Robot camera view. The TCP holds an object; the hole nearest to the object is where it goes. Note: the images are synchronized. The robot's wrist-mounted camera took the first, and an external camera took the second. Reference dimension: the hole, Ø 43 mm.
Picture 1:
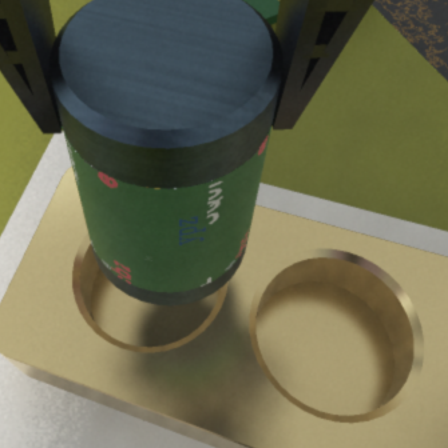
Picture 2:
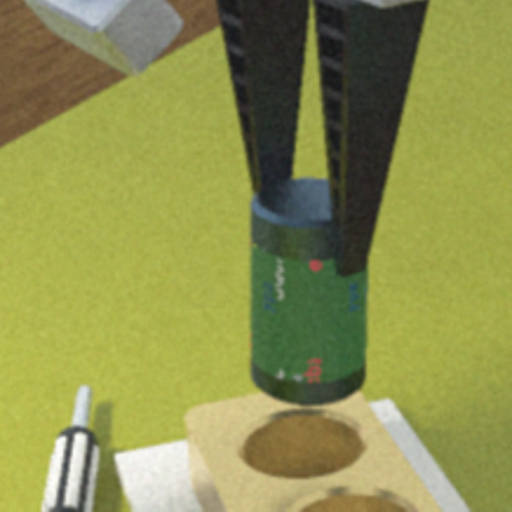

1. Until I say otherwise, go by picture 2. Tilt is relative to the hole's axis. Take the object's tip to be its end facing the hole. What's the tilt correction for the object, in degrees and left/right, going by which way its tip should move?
4.5° right

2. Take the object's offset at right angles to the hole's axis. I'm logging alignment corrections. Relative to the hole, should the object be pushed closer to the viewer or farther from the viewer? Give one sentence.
It should be pushed farther from the viewer.

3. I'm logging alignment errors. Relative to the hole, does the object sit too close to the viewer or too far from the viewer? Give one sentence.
It sits too close to the viewer.

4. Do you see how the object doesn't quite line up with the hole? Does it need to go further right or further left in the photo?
It needs to go further left.

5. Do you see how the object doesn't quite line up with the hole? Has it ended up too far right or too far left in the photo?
It's ended up too far right.

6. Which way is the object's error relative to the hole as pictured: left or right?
Right
